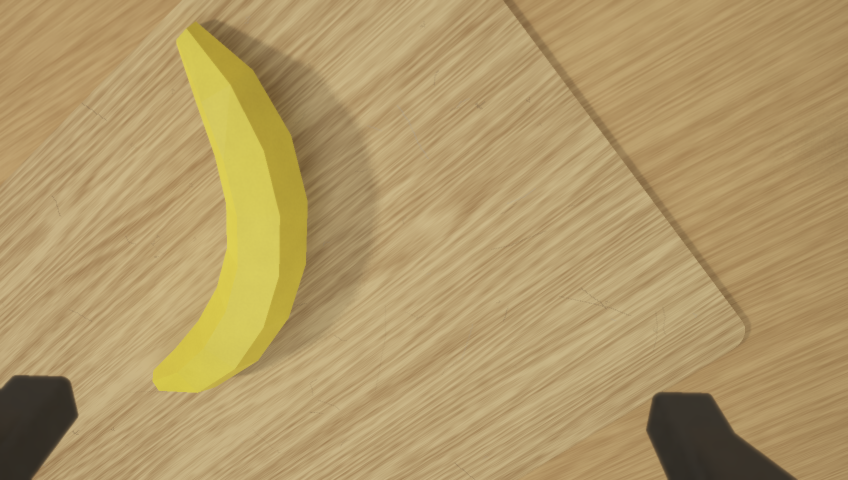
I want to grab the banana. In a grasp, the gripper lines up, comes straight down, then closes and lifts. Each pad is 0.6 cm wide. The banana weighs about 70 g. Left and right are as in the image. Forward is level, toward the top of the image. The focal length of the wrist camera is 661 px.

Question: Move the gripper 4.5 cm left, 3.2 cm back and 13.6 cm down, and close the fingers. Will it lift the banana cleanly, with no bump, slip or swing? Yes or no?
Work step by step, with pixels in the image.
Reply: Open fingertips: [150, 243] and [411, 250]
Their height above the table: 1.0 cm
Way in: clear.
The fingers overlap it by 1.6 cm from their tips.
Width at the pads: 3.0 cm
Once gripped, the pads press on it about 10° from head-on.
Weight: about 70 g
Center of mass: [242, 249], 0.7 cm horizontally from the middle of where it's gripped
The pads can hold that.
Answer: Yes

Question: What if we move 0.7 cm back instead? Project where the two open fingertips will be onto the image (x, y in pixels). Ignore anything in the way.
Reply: [84, 430] and [642, 444]

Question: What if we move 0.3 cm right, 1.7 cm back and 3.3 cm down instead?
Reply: [176, 369] and [609, 380]
